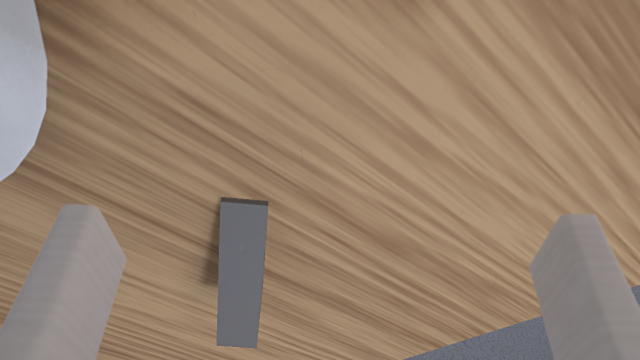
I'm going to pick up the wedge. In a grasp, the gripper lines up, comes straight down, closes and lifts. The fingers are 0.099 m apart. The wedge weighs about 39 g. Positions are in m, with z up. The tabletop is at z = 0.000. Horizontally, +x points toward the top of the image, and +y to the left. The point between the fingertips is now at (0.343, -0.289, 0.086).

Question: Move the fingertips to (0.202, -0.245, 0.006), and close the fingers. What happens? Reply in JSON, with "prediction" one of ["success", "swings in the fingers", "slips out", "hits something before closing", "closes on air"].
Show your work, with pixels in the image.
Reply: Open fingertips: (153, 255) and (335, 259)
Their height above the table: 0.006 m
Way in: clear.
The fingers overlap it by 0.020 m from their tips.
Width at the pads: 0.024 m
Once gripped, the pads press on it head-on.
Weight: about 39 g
Center of mass: (241, 280), 0.012 m horizontally from the middle of where it's gripped
The pads can hold that.
Answer: {"prediction": "success"}

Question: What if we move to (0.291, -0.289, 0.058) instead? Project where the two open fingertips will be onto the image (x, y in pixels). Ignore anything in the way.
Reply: (182, 253) and (471, 258)

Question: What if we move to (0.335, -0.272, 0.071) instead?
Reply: (72, 205) and (450, 212)
